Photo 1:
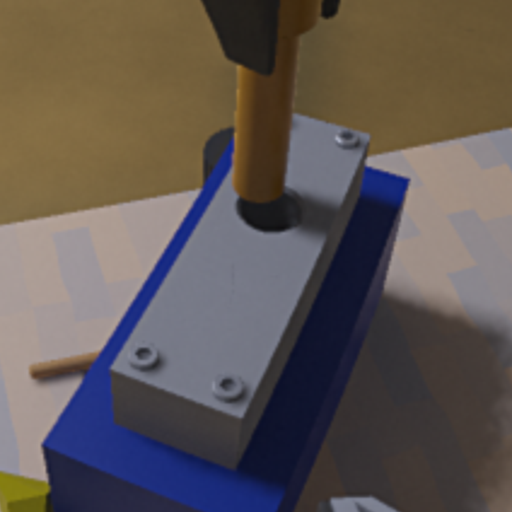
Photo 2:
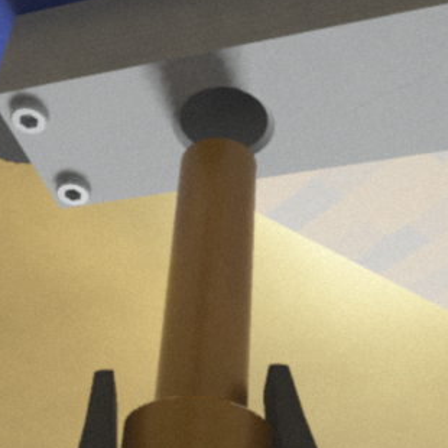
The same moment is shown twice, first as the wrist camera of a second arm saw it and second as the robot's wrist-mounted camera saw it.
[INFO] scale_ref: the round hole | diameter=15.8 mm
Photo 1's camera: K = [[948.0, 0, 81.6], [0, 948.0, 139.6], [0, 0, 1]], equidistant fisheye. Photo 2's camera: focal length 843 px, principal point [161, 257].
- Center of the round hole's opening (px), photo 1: [271, 207]
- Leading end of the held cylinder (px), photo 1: [258, 189]
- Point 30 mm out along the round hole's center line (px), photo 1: [280, 116]
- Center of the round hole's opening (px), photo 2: [223, 125]
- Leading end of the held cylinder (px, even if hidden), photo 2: [219, 157]
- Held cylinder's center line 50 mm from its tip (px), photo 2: [200, 408]
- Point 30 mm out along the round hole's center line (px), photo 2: [213, 260]
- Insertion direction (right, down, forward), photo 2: [0.09, -0.79, 0.60]
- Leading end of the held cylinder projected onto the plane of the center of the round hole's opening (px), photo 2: [220, 144]
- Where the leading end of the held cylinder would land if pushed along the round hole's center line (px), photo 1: [257, 198]
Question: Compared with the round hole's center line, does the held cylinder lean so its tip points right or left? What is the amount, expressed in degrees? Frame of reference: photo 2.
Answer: 0°
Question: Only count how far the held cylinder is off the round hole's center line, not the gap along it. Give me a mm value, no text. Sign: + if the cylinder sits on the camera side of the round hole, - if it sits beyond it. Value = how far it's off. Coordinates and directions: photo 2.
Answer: -5
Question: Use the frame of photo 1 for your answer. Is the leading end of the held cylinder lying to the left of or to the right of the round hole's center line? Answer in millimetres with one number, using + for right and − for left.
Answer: -4
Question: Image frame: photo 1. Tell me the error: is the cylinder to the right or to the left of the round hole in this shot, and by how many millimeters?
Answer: To the left, 4 millimeters
